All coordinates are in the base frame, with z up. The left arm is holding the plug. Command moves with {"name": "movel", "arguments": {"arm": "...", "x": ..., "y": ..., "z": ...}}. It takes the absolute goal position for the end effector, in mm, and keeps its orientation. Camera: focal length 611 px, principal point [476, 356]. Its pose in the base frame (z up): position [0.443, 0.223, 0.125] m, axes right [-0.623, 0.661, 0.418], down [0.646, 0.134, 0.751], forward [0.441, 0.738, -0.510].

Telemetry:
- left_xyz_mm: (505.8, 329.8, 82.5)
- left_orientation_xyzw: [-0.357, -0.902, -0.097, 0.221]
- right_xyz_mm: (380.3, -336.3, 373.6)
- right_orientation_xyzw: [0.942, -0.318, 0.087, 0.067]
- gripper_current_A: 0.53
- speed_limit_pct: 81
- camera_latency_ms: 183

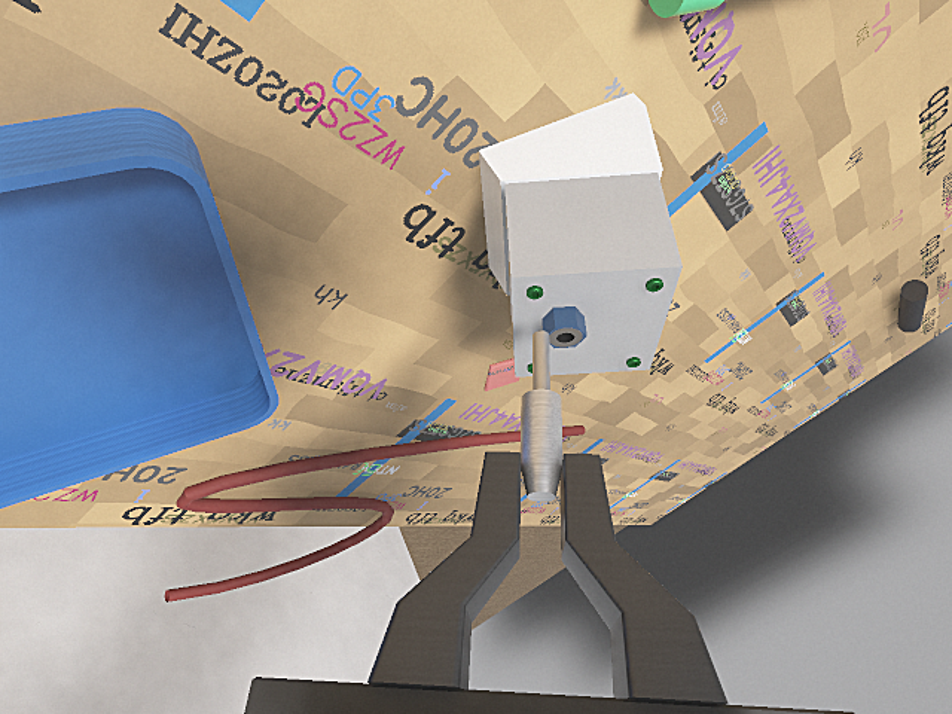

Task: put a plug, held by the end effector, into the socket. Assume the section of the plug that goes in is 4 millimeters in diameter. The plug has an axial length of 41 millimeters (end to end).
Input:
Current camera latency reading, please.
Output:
183 ms
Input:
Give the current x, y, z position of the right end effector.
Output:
(380.3, -336.3, 373.6)
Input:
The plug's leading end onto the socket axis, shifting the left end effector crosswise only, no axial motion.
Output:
{"name": "movel", "arguments": {"arm": "left", "x": 505.4, "y": 338.0, "z": 85.0}}
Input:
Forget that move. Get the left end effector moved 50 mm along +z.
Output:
{"name": "movel", "arguments": {"arm": "left", "x": 505.8, "y": 329.8, "z": 132.5}}
